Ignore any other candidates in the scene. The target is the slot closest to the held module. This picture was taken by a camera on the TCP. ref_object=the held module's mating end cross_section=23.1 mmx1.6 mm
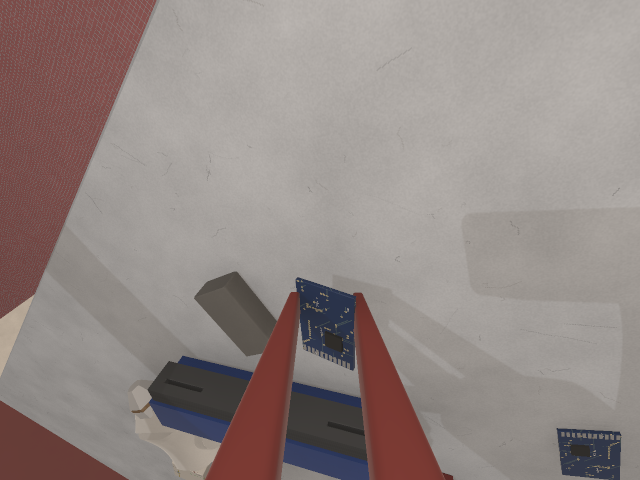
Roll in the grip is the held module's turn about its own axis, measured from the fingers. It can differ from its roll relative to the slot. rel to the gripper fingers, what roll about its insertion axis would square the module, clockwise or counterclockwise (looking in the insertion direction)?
counterclockwise

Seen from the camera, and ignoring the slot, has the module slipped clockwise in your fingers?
Yes

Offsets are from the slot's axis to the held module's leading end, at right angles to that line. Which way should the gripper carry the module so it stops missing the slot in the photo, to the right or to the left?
It should carry it to the right.

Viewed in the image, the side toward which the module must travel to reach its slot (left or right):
Right

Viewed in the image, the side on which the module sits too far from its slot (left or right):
Left

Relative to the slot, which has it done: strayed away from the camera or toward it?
away

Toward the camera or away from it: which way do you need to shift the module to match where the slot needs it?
Toward

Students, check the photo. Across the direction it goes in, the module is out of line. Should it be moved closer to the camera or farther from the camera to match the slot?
Closer

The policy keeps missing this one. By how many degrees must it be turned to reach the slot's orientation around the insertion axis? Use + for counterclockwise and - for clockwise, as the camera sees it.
13°
